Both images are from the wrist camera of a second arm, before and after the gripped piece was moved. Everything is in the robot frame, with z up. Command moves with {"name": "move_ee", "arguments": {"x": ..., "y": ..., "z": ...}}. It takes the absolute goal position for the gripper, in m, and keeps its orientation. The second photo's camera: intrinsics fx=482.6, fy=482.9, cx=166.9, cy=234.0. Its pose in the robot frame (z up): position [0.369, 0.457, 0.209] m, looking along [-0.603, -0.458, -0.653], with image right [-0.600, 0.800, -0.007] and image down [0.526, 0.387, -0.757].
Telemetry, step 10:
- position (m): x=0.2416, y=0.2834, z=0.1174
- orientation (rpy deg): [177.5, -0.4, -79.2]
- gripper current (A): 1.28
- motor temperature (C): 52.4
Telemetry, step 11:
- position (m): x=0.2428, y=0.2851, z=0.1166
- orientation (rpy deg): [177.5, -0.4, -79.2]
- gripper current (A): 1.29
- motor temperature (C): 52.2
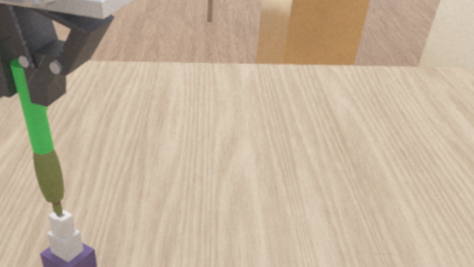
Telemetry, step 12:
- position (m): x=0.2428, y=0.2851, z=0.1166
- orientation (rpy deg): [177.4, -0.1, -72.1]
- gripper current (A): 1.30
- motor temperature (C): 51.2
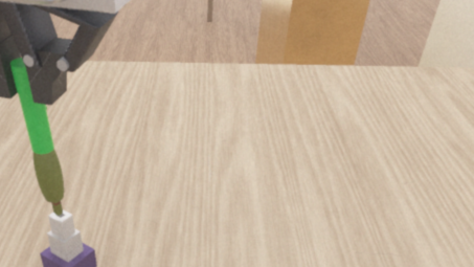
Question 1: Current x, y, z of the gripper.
x=0.2428, y=0.2851, z=0.1166
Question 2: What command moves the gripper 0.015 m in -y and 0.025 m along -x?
{"name": "move_ee", "arguments": {"x": 0.2178, "y": 0.2701, "z": 0.1166}}
